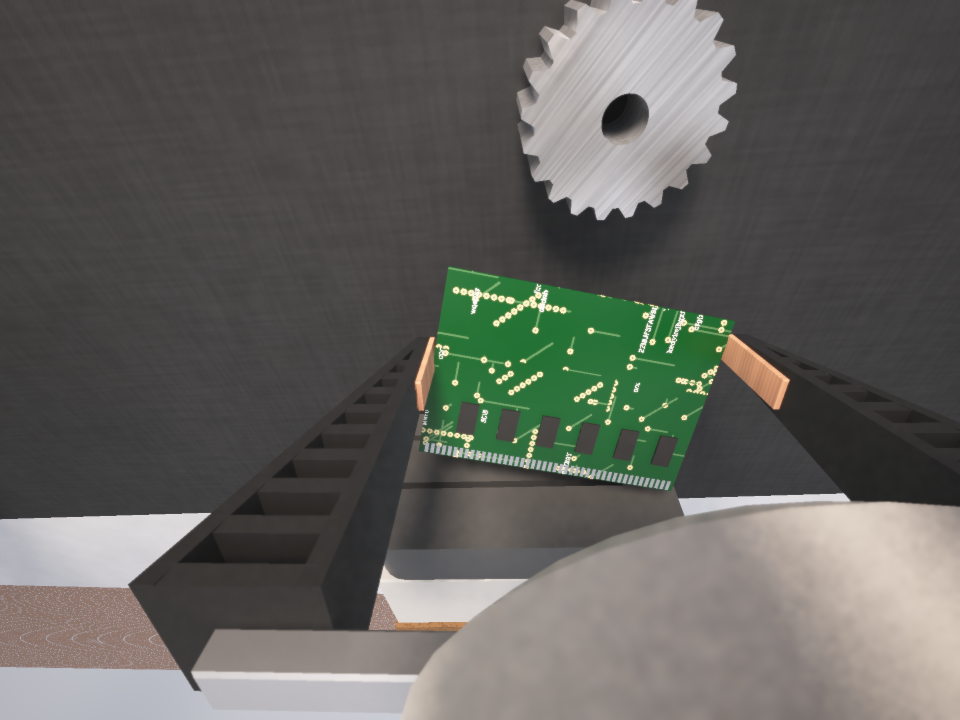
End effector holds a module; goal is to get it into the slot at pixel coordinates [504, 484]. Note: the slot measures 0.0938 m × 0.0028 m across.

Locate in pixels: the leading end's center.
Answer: (547, 470)

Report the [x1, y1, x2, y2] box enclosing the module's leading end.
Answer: [425, 450, 664, 490]

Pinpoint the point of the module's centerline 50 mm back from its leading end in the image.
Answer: (582, 338)

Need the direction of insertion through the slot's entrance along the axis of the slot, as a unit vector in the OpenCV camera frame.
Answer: [0.04, 0.74, 0.67]

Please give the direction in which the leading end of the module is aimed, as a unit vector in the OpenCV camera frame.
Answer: [-0.19, 0.94, 0.30]

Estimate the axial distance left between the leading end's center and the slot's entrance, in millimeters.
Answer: 18.9 mm

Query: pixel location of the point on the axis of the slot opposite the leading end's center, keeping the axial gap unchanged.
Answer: (504, 456)

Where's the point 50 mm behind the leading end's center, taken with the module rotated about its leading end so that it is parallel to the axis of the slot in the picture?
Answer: (558, 370)

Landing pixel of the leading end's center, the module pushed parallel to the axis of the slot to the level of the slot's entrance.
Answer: (543, 497)

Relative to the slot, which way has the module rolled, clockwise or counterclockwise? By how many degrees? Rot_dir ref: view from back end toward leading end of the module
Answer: Clockwise, 1°

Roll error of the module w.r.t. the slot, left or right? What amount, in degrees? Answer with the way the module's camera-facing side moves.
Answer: Left, 1°

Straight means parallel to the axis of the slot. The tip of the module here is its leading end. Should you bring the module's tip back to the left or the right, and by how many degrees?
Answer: The right, 10°

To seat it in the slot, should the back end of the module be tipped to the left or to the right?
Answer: left

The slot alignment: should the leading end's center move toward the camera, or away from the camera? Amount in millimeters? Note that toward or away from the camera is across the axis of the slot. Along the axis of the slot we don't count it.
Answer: Away, 4.5 mm

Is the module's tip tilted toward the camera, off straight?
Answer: Yes.

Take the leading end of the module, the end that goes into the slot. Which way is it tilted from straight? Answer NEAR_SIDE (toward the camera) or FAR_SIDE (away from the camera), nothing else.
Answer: NEAR_SIDE

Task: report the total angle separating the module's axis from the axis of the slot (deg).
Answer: 28°
